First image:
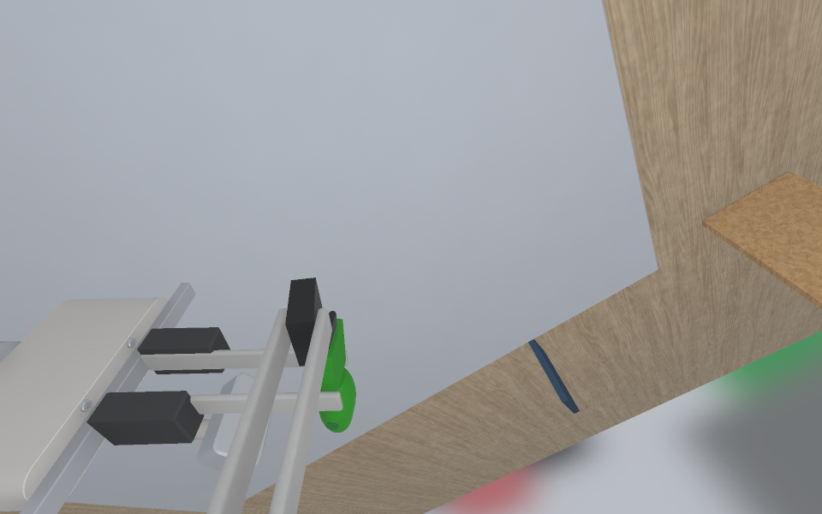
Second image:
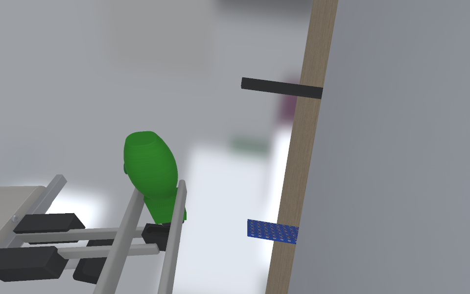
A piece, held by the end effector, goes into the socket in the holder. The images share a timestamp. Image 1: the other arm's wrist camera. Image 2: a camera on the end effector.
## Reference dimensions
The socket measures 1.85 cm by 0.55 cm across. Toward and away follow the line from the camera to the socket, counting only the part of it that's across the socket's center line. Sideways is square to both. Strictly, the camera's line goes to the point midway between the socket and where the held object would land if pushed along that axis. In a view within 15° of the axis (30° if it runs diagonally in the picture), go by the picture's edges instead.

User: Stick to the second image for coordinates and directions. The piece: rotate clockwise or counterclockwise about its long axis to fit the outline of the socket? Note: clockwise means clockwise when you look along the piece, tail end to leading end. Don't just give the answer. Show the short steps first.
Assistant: Across its leading end, its midline runs from (163, 224) to (183, 221)
Matched to the socket, that would run from (163, 222) to (183, 224)
So it's rolled about 15° counterclockwise
Final answer: clockwise
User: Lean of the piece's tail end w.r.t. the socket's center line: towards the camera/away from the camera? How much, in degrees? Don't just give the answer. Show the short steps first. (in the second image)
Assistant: Leading end at (173, 223)
50 mm back along its center line: (158, 182)
If it were straight, that would be at (159, 178)
The difference has a component of 3.3 px towards the camera
At about 1.22 px/mm, that's 3.3 / 1.22 = 2.7 mm
Its tail end leans asin(2.7 / 50) = 3° that way, so its leading end points away from the camera
Final answer: towards, 3 degrees
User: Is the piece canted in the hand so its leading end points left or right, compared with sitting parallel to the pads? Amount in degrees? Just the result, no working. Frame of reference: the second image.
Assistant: 0 degrees
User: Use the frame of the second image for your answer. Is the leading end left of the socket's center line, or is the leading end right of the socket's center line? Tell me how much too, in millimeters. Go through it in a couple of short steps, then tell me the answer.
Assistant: Leading end at (173, 223), socket at (158, 230)
Gap along the axis ≈ 1.2 mm
Pushed straight in, it lands at (173, 224)
Its miss has a component of 16.3 px right
Scale that way ≈ 1.48 px/mm
Offset = 16.3 / 1.48 = 11.0 mm
Final answer: right, 11.0 mm
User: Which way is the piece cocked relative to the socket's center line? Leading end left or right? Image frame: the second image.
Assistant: right
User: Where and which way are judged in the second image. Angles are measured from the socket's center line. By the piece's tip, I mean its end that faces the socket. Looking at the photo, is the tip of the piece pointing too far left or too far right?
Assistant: It's pointing too far right.
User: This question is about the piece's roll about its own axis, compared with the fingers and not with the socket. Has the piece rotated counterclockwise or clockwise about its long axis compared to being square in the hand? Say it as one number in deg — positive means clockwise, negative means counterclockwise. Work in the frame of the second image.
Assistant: -6
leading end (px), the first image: (328, 324)
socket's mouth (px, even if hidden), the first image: (313, 341)
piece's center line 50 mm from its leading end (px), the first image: (336, 388)
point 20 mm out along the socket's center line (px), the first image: (320, 370)
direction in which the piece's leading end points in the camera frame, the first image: [0.07, -0.77, -0.63]
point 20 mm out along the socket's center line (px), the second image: (152, 215)
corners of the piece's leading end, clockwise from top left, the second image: (163, 222), (183, 219), (183, 223), (162, 226)
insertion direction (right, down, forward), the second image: [-0.04, 0.76, 0.65]
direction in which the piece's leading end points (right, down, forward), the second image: [-0.04, 0.72, 0.69]
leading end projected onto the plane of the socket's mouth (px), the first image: (328, 322)
